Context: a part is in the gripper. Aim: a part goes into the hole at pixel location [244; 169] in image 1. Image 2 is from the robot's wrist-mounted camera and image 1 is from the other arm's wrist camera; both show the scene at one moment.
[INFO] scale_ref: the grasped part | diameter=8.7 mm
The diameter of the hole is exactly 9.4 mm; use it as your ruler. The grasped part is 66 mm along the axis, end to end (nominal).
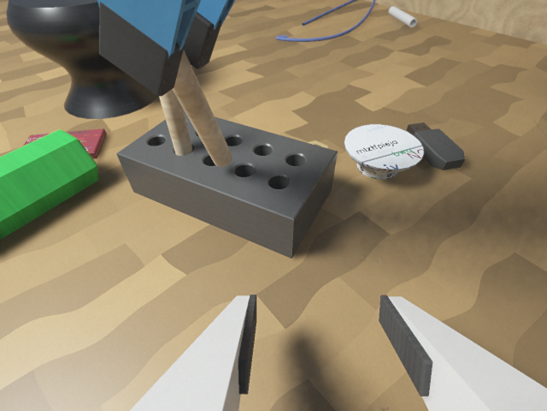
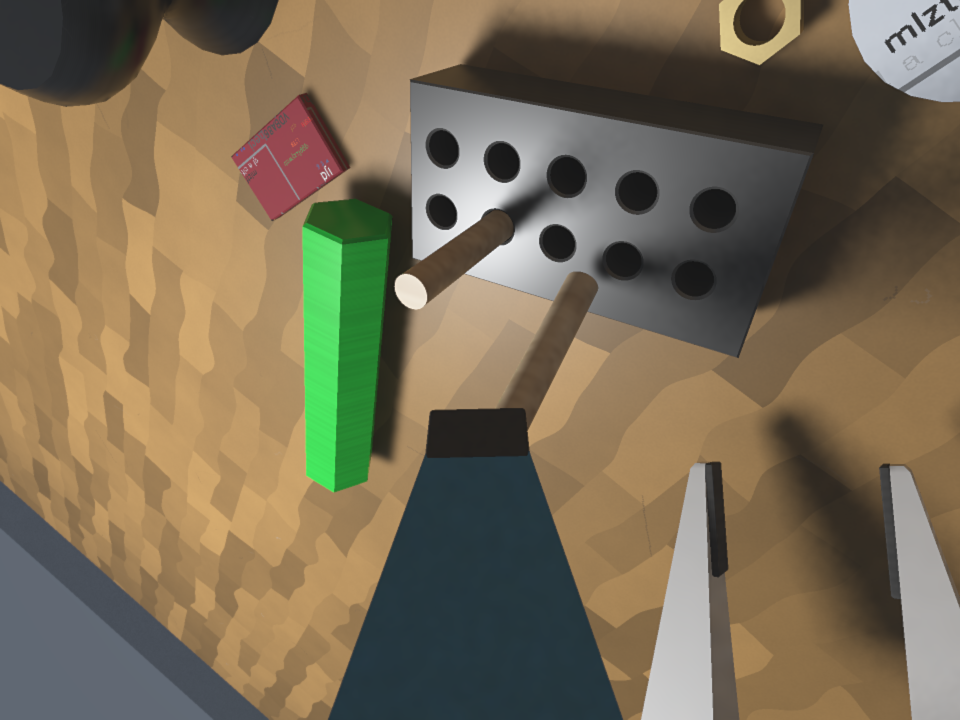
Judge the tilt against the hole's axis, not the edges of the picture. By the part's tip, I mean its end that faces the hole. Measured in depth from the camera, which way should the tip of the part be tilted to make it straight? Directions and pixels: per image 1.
Toward the camera
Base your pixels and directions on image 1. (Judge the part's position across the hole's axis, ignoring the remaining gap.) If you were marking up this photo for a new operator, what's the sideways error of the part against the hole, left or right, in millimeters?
Left, 9 mm
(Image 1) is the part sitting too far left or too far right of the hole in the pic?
too far left
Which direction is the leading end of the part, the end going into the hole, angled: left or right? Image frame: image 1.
right
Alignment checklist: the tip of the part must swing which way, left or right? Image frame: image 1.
left
